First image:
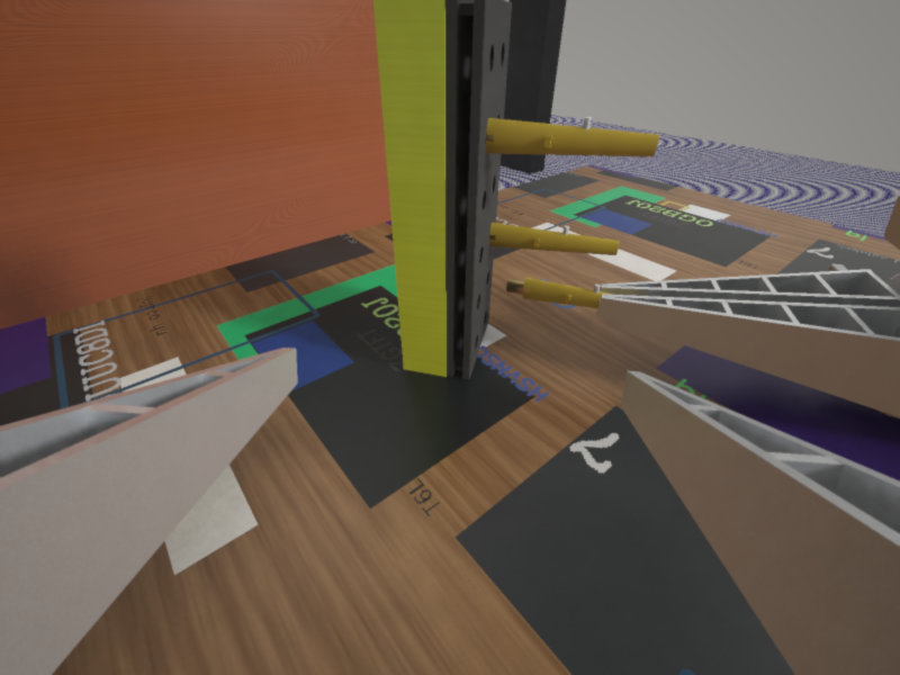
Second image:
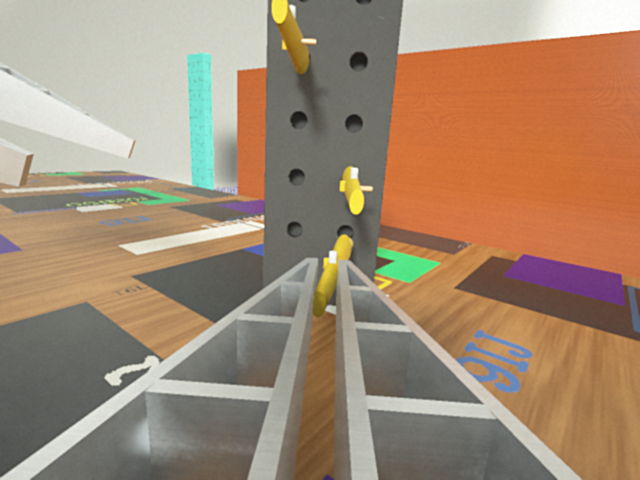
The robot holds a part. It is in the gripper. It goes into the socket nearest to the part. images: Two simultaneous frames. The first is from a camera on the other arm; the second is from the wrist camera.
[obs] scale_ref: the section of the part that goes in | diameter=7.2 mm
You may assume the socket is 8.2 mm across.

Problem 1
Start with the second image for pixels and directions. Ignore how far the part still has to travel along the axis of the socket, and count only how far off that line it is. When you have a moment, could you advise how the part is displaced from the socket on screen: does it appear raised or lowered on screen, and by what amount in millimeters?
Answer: Lowered, 2 mm
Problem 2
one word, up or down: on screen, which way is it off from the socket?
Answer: down
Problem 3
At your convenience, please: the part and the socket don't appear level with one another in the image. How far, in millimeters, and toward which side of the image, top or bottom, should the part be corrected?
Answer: Toward the top, 2 mm
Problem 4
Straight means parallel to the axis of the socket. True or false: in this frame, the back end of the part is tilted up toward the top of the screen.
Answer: True
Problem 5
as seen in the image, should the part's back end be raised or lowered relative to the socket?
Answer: it should be lowered.
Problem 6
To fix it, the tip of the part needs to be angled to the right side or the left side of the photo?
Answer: It needs to be angled to the left side.
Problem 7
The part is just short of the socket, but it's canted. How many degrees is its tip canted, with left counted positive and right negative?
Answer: -7°
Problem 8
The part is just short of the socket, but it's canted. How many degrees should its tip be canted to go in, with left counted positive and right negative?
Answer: +7°
